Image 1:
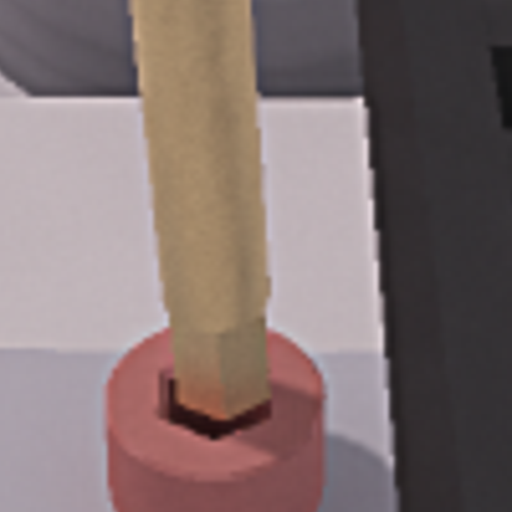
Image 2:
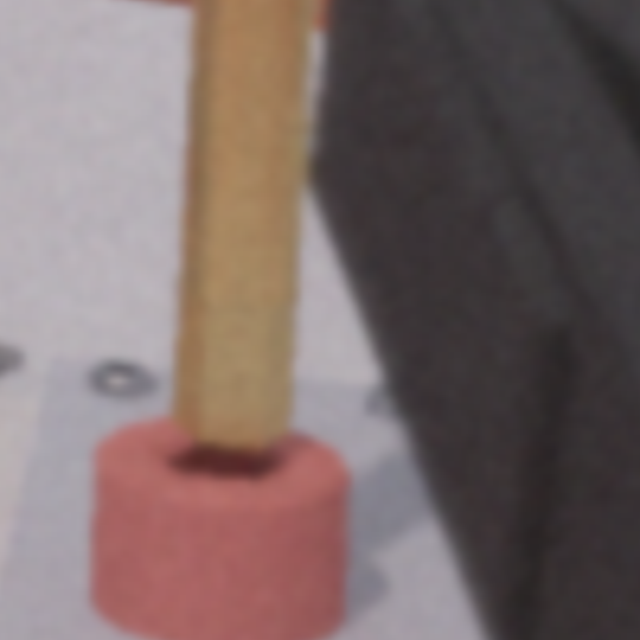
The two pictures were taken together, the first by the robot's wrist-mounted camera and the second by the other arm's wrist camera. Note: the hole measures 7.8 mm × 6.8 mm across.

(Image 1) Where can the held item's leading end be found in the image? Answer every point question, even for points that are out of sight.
(224, 385)

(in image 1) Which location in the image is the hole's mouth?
(214, 394)

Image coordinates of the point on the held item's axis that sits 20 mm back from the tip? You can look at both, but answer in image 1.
(207, 191)

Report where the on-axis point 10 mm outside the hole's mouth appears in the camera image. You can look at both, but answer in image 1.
(213, 300)

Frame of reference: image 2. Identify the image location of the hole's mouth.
(221, 456)

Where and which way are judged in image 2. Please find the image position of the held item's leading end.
(230, 430)

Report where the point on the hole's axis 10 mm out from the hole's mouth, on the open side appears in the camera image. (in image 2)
(226, 305)

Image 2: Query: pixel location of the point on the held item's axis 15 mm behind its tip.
(242, 207)

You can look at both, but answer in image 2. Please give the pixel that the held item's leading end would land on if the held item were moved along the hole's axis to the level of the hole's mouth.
(229, 453)

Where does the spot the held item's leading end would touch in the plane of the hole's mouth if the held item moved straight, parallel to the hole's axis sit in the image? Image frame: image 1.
(224, 399)

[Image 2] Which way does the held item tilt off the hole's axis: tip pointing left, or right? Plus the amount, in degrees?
1° left

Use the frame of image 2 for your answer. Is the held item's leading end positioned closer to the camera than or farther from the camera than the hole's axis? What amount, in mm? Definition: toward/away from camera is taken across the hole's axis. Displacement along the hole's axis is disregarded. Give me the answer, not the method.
1 mm farther

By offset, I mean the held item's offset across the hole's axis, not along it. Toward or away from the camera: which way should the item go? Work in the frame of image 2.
Toward the camera

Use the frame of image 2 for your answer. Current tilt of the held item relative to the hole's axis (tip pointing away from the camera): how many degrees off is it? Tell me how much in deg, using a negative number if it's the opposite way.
3

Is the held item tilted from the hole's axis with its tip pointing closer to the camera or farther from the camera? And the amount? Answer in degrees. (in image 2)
3° farther
